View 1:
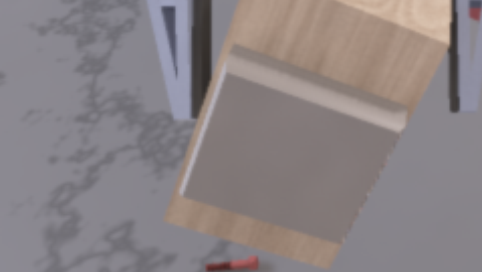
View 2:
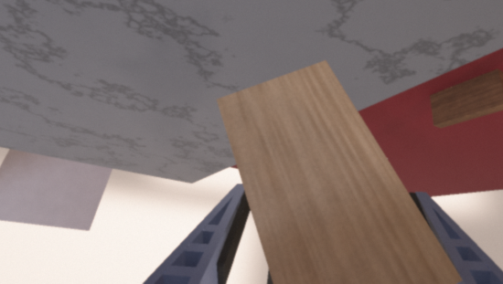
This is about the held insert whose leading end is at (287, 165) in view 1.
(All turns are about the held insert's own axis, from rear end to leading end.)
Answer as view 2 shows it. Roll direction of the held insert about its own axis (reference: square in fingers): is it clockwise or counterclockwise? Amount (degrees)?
26.1° counterclockwise

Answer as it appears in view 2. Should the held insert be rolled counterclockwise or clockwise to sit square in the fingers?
Clockwise

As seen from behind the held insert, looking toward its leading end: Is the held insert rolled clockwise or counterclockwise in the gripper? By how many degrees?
26.1° counterclockwise
